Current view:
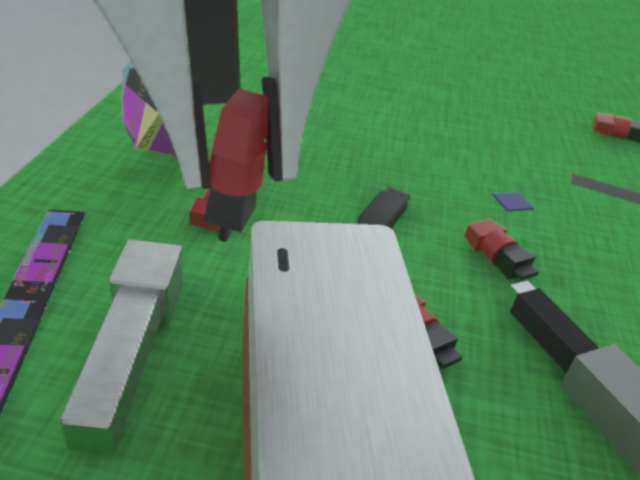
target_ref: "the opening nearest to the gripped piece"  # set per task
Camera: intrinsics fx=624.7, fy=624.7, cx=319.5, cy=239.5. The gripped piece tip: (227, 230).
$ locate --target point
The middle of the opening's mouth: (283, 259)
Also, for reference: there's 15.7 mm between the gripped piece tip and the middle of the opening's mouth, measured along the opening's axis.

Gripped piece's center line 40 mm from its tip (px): (245, 107)
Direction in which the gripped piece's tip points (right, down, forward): [-0.20, 0.79, 0.58]
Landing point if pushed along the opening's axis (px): (225, 271)

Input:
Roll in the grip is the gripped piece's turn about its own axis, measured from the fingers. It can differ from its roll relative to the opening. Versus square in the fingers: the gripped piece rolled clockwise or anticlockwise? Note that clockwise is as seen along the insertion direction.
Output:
Clockwise

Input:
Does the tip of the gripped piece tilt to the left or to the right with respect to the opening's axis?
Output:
Left

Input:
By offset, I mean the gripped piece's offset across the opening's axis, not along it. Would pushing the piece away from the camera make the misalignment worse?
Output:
No

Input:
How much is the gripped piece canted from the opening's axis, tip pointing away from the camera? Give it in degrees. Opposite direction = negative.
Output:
-1

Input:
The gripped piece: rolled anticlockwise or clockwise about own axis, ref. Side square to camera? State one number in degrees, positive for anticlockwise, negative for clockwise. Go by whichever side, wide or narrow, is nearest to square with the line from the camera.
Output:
-14

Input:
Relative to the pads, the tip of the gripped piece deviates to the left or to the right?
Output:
Left

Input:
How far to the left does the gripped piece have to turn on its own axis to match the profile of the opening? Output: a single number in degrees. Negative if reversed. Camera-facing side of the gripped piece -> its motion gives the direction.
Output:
-18

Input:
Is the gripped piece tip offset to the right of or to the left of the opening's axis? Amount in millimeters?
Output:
Left, 18 mm

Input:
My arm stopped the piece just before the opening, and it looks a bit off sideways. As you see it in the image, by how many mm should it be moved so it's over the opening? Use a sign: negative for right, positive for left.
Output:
-18 mm
